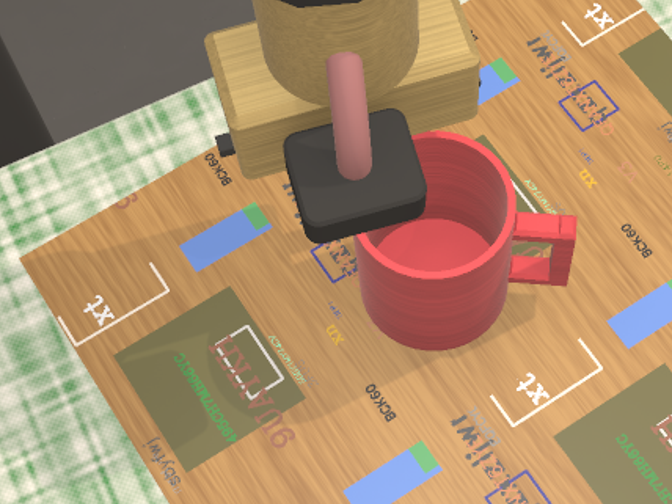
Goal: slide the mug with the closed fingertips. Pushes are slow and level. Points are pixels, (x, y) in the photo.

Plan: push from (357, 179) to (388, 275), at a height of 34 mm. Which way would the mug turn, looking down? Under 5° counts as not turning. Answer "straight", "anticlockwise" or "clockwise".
anticlockwise
